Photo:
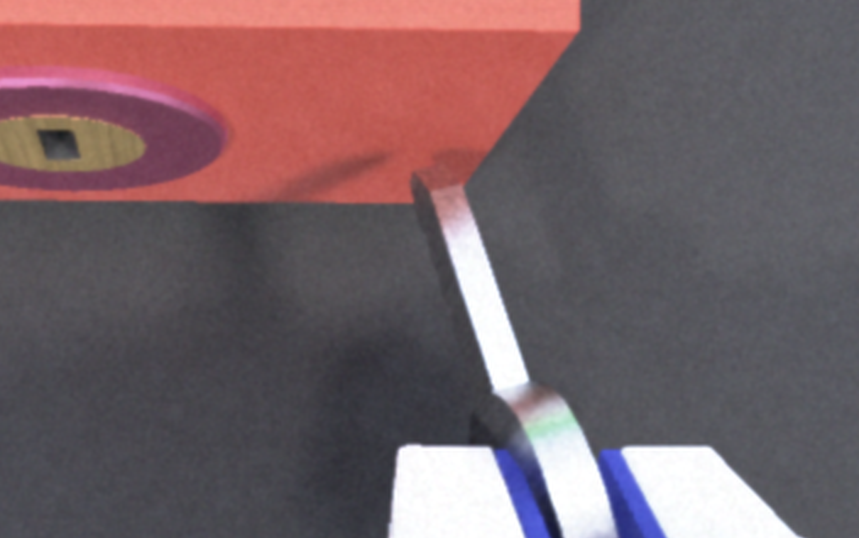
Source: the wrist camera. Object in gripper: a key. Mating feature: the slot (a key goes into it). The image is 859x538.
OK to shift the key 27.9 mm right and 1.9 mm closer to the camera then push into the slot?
No. That move goes the wrong way. Tilt the key's tail end 16 degrees left and 9 degrees farther from the camera, pivoting on its tip. Shift the key 27.9 mm left and 1.9 mm closer to the camera. Then slide it straight in.
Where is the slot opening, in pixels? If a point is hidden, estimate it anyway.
[59, 145]
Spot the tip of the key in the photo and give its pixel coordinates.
[426, 172]
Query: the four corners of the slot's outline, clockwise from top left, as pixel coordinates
[35, 129], [73, 129], [81, 160], [46, 159]
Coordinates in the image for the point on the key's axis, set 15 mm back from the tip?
[486, 352]
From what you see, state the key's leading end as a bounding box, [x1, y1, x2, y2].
[409, 162, 443, 182]
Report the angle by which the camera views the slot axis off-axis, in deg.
72
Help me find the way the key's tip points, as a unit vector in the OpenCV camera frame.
[-0.27, -0.94, 0.19]
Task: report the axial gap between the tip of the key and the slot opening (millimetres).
1.6
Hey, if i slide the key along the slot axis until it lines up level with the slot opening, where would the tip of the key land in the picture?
[426, 151]
